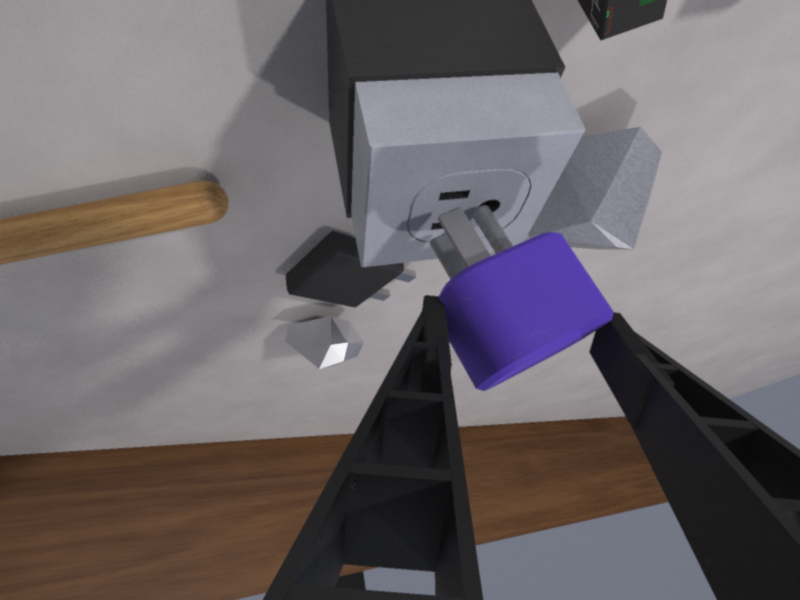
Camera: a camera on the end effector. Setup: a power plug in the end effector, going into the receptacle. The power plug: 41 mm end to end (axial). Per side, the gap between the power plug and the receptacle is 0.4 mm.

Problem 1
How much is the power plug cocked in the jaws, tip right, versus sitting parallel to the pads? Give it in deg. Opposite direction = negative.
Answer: -32

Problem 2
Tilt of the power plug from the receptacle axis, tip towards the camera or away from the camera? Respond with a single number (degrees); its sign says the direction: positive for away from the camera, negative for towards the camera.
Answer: -13

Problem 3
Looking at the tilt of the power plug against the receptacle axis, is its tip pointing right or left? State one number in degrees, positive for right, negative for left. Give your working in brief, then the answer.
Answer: Tip at [460, 217]
30 mm back along its center line: [520, 315]
If it were straight, that would be at [491, 320]
The difference has a component of 29.1 px right
At about 4.25 px/mm, that's 29.1 / 4.25 = 6.8 mm
Its rear end leans asin(6.8 / 30) = 13° that way, so its tip points left
Final answer: -13

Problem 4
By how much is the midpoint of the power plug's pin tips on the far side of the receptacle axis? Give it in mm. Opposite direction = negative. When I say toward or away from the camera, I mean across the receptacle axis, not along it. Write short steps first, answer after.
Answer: Tip at [460, 217], receptacle at [468, 209]
Gap along the axis ≈ 3.4 mm
Pushed straight in, it lands at [457, 207]
Its miss has a component of 5.0 px towards the camera
Scale that way ≈ 2.15 px/mm
Offset = 5.0 / 2.15 = 2.3 mm
Final answer: -2.3

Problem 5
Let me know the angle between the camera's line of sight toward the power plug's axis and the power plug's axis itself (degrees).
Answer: 69 deg

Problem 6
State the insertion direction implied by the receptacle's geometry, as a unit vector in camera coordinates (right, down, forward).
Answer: [-0.19, -0.87, 0.45]

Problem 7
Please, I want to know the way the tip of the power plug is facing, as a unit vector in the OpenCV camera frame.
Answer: [-0.46, -0.85, 0.28]

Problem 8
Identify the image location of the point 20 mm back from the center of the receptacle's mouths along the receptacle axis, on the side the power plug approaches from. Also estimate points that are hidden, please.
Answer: [488, 272]
